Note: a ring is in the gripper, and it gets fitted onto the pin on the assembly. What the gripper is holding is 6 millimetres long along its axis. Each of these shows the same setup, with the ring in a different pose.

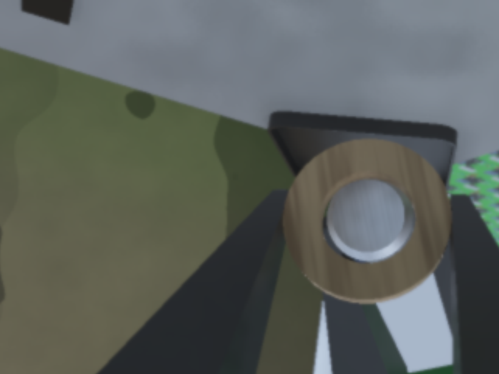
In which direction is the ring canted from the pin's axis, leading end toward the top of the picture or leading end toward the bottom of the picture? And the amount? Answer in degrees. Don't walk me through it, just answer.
Down, 9°

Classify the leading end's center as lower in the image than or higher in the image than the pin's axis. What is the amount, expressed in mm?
Lower, 2.4 mm
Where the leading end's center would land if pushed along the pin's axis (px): [372, 224]

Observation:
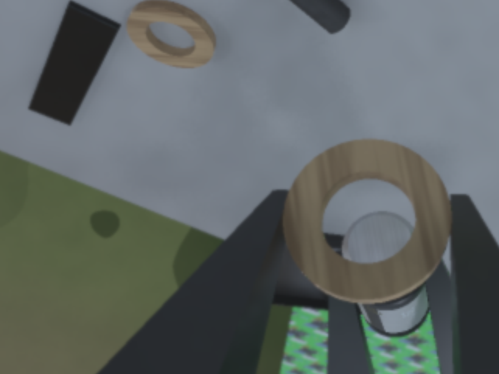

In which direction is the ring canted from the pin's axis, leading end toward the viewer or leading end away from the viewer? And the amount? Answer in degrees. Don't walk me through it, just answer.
Away, 6°

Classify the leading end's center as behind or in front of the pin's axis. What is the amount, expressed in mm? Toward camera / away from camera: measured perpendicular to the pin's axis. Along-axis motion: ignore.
In front, 4.6 mm
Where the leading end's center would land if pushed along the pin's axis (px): [379, 259]

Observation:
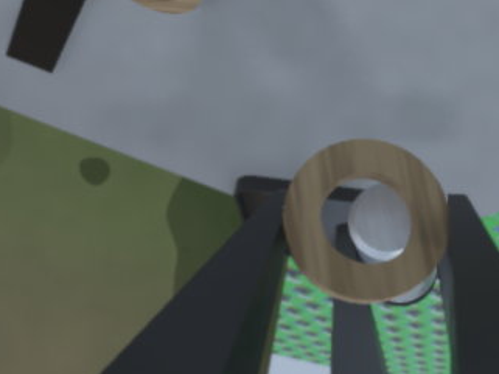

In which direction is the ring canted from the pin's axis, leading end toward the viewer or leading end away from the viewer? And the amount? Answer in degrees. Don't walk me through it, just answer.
Away, 5°

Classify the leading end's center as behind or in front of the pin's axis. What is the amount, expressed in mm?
In front, 3.8 mm
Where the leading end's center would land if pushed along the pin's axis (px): [371, 237]

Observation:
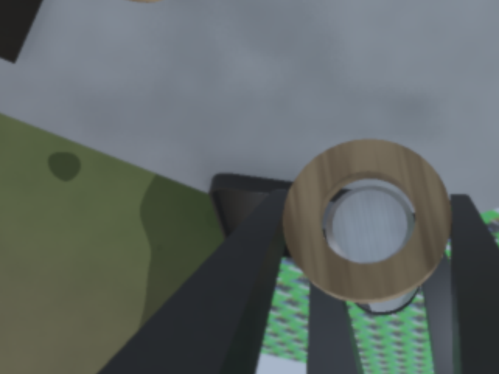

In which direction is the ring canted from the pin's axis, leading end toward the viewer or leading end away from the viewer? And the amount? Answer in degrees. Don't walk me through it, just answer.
0°

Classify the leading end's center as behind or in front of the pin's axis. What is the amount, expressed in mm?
0.0 mm
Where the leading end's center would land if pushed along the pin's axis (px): [369, 225]

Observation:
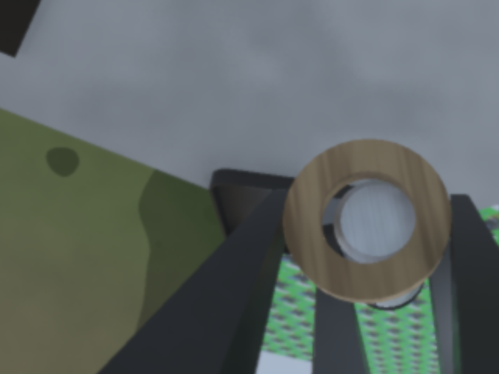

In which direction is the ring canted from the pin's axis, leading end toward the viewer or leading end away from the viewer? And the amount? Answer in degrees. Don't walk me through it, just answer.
0°

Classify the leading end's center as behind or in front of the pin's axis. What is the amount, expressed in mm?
In front, 0.8 mm
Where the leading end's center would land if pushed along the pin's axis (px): [369, 224]
